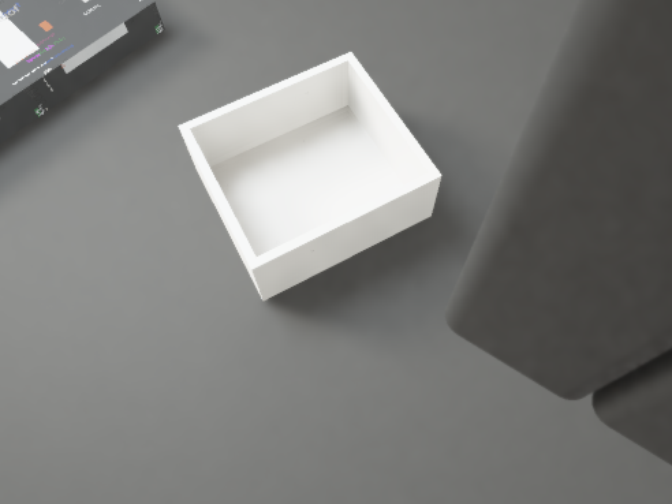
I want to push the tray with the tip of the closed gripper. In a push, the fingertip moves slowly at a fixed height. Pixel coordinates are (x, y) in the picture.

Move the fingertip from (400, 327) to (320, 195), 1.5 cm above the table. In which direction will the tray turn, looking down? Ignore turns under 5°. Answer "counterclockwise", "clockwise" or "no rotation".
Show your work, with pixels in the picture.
In the picture, it goes mostly up.
The center of mass is at (309, 177).
The push's line passes through the center of mass.
Pushing up, through the center of mass, slides it with almost no turn.
Answer: no rotation
